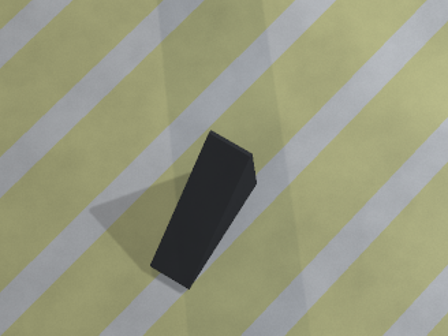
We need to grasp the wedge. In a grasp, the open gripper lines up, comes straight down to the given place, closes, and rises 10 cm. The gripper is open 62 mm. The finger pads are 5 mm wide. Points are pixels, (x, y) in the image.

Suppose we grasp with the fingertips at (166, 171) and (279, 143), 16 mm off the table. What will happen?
It slips out as the fingers close.
